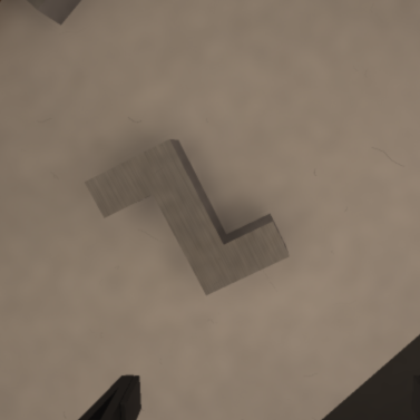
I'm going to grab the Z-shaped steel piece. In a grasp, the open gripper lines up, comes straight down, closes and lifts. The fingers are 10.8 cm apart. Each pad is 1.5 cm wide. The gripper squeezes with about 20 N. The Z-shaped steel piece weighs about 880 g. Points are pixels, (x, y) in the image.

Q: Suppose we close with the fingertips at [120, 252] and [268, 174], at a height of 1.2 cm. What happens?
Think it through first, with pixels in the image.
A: Way in: clear.
The fingers overlap it by 1.8 cm from their tips.
Width at the pads: 2.4 cm
Once gripped, the pads press on it head-on.
Weight: about 880 g
Center of mass: [191, 215], 0.1 cm horizontally from the middle of where it's gripped
The pads can hold that.
Answer: It's held firmly, and lifts cleanly.
